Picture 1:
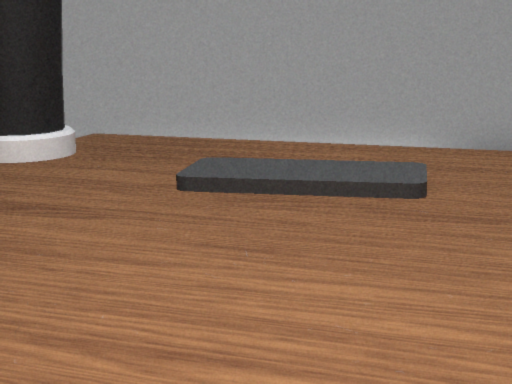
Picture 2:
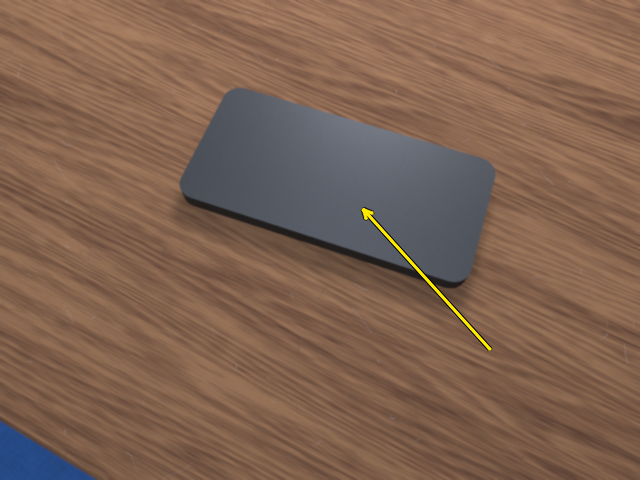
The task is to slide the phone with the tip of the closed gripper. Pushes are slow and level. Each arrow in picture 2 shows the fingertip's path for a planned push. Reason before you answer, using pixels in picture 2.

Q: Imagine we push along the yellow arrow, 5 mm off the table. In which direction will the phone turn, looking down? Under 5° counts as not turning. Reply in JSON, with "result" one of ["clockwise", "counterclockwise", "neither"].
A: Center of mass: [338, 181]
Path: [489, 349] to [363, 209]
The line of the push goes through the center of mass.
The fingertip meets that side 57° from head-on, so it slides along it, and the force ends up right of the center of mass.
That turns it counterclockwise.
Answer: {"result": "counterclockwise"}
